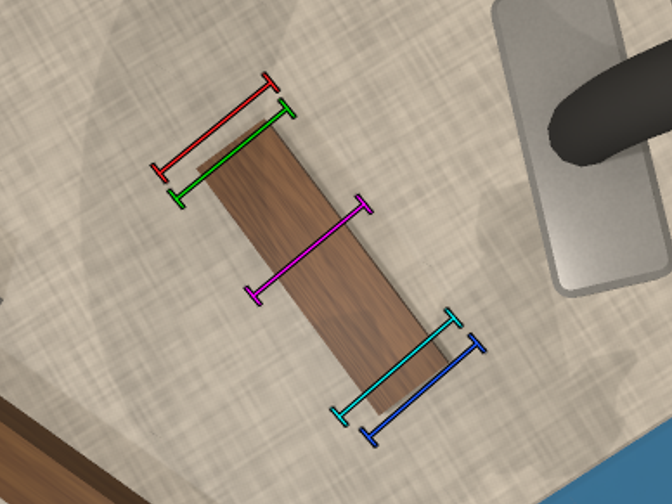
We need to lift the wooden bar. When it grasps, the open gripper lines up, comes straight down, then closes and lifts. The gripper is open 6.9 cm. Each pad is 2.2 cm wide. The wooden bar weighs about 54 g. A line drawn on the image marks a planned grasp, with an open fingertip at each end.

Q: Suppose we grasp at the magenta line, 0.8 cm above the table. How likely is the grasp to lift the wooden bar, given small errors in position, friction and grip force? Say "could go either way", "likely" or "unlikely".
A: likely
